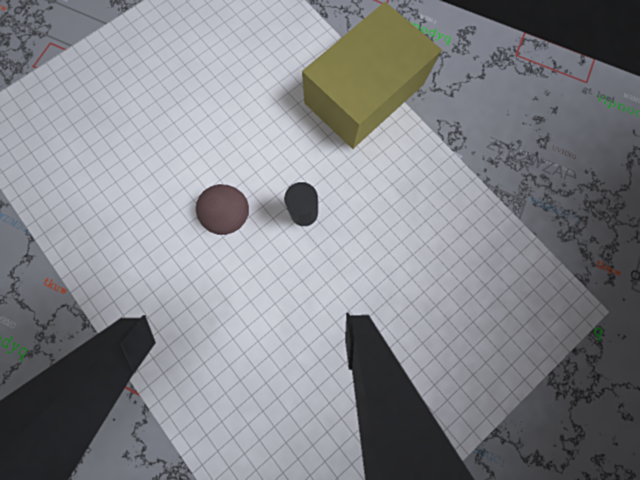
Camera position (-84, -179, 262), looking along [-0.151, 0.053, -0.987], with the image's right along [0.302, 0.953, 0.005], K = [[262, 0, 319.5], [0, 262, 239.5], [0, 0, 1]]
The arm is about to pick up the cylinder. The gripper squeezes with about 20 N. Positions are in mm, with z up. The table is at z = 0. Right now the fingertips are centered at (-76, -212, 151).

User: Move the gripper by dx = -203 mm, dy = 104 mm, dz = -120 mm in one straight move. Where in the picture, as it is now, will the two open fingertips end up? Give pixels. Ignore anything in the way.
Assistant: (288, 72) and (367, 72)

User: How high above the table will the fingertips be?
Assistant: 31 mm

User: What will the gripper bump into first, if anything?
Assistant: The box

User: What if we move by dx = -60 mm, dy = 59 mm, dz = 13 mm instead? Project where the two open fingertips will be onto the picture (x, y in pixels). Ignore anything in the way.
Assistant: (245, 140) and (439, 139)

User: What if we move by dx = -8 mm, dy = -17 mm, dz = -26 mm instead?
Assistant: (146, 314) and (302, 312)

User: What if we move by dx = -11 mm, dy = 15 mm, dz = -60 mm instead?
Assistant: (229, 288) and (352, 287)

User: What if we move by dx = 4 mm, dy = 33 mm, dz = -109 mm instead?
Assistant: (275, 297) and (371, 296)
